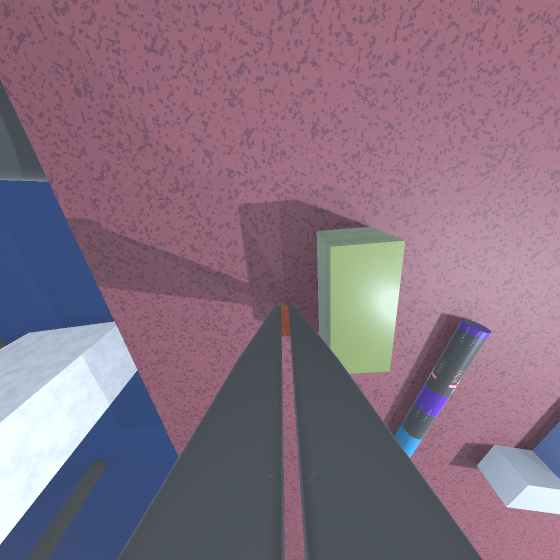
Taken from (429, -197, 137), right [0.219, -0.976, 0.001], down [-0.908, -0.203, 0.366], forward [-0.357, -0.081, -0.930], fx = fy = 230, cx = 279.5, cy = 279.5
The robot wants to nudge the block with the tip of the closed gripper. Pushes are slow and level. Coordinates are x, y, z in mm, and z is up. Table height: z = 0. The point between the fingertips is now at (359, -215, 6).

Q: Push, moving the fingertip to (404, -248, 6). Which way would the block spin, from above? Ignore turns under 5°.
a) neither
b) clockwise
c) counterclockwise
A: b

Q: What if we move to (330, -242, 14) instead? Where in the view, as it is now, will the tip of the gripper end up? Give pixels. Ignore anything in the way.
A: (313, 360)
